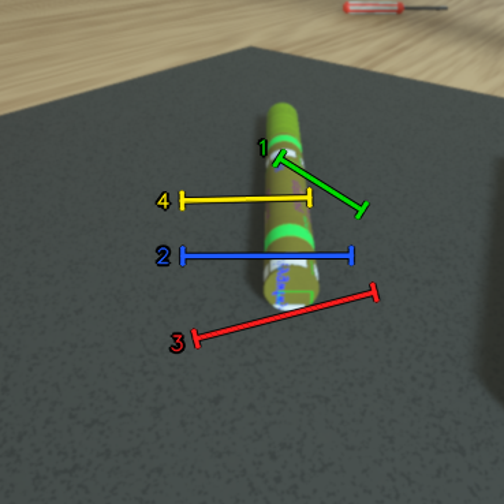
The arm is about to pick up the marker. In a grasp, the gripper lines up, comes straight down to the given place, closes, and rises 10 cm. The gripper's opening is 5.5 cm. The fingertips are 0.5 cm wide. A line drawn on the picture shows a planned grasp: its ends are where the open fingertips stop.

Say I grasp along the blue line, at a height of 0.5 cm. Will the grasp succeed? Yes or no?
Yes
